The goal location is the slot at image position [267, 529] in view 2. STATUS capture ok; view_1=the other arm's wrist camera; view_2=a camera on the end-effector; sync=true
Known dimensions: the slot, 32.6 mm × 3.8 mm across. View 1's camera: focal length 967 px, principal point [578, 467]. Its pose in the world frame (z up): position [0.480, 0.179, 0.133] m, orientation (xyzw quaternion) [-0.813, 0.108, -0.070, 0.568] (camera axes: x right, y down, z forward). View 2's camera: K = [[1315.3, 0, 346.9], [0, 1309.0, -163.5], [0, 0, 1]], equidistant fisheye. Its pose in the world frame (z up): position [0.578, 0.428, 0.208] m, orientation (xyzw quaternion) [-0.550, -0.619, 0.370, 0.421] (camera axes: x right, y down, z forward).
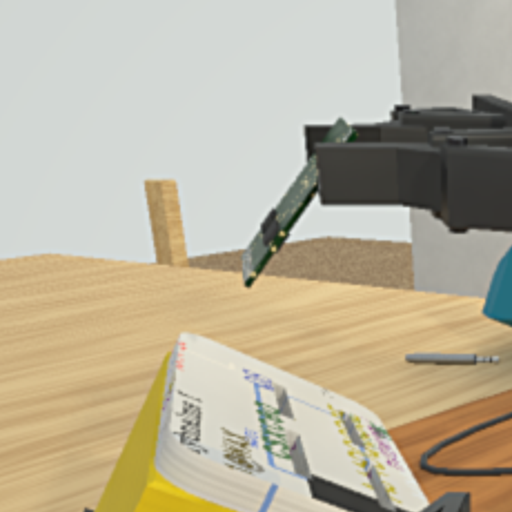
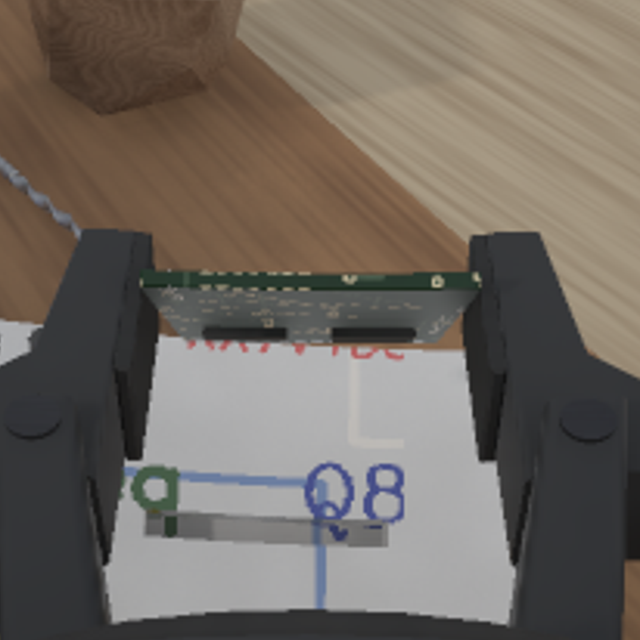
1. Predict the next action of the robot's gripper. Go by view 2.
Swing the held circuit board's rear end 5.6° right and 9.0° up in the image, pivoting on its leading end. Move the held circuit board 3.0 mm left and 20.8 mm down in the image. Then guide it straight in.
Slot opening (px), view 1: [282, 400]
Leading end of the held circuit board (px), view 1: [245, 271]
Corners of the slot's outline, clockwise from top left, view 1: [271, 381], [285, 387], [295, 420], [280, 414]
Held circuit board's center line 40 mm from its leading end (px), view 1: [339, 137]
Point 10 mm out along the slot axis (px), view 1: [299, 365]
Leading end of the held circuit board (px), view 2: [310, 337]
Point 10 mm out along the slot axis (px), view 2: [272, 520]
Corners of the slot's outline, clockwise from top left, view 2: [145, 508], [389, 520], [389, 547], [143, 535]
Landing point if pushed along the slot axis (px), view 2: [292, 385]
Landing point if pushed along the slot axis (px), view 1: [202, 364]
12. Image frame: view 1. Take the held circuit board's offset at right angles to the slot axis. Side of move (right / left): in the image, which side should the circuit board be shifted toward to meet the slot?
Right
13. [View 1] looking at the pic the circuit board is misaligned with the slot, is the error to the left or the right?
to the left
